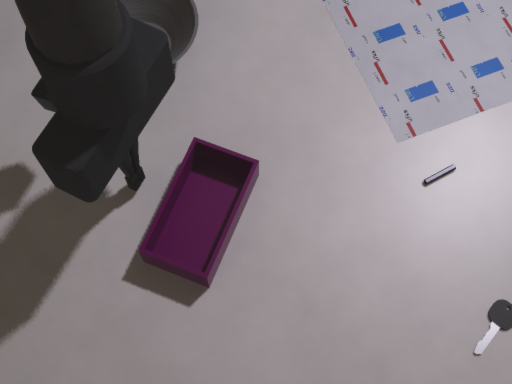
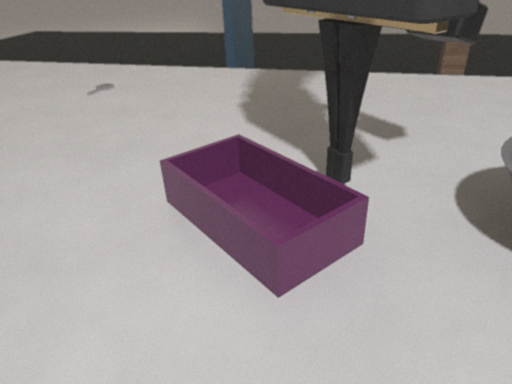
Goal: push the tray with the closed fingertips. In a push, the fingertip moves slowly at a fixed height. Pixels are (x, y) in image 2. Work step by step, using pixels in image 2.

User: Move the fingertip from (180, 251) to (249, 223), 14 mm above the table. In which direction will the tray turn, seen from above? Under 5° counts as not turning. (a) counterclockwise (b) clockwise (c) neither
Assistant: Center of mass: (254, 205)
Looking along the push, its line passes 18 mm right of the center of mass.
Pushing on the right turns it counterclockwise.
Answer: a
